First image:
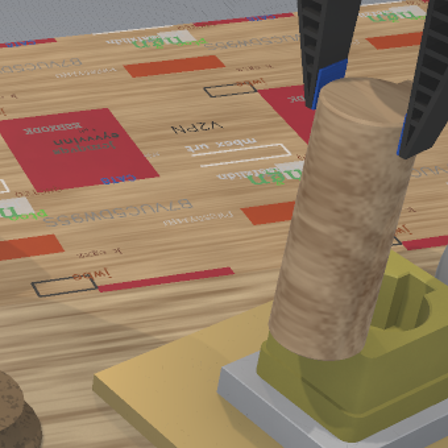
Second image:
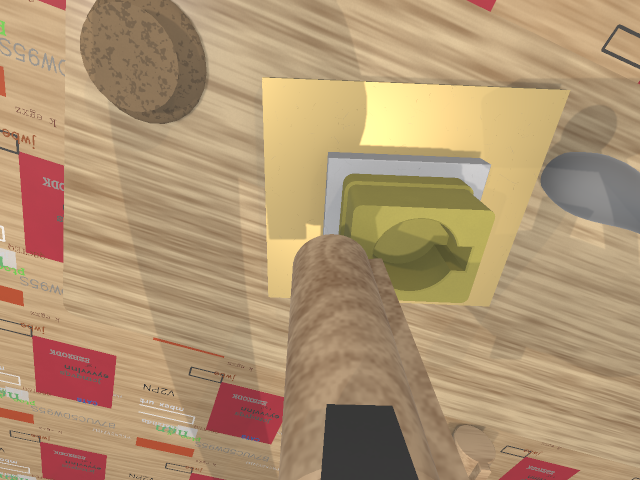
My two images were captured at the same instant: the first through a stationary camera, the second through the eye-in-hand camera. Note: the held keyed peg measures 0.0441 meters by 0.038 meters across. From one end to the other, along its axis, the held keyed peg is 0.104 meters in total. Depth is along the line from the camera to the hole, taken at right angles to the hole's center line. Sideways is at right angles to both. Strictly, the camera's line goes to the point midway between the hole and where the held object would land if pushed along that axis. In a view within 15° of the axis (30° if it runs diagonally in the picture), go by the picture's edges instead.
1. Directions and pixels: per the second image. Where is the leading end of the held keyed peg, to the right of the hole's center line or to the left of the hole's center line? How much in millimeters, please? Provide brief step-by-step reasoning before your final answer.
Tip at (330, 267), hole at (414, 257)
Gap along the axis ≈ 2.7 mm
Pushed straight in, it lands at (330, 264)
Its miss has a component of 83.1 px left
Scale that way ≈ 2.01 px/mm
Offset = 83.1 / 2.01 = 41.3 mm
Final answer: left, 41.3 mm

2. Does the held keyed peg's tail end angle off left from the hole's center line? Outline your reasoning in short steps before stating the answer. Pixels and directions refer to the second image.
Tip at (330, 267)
50 mm back along its center line: (339, 339)
If it were straight, that would be at (335, 340)
The difference has a component of 4.4 px right
At about 2.68 px/mm, that's 4.4 / 2.68 = 1.6 mm
Its tail end leans asin(1.6 / 50) = 2° that way, so its tip points left
Final answer: no

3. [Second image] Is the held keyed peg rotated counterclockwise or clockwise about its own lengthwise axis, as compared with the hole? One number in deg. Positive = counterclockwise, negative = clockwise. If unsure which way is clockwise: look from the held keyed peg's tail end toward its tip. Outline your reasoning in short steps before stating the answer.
Across its tip, its midline runs from (288, 268) to (372, 266)
Matched to the hole, that would run from (288, 266) to (372, 268)
So it's rolled about 3° counterclockwise
Final answer: +3

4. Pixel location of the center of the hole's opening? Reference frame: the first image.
(377, 299)

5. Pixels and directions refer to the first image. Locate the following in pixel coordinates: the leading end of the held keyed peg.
(316, 333)

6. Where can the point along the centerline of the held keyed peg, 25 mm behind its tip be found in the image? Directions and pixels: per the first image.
(328, 282)

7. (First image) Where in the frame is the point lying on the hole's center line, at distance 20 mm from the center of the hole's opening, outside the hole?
(388, 260)

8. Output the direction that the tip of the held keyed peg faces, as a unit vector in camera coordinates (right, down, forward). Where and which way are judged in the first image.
[-0.04, 0.82, 0.57]

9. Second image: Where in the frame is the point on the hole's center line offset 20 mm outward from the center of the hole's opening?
(426, 281)

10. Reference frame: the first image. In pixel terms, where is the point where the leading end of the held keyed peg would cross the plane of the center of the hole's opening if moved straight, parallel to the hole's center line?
(314, 338)
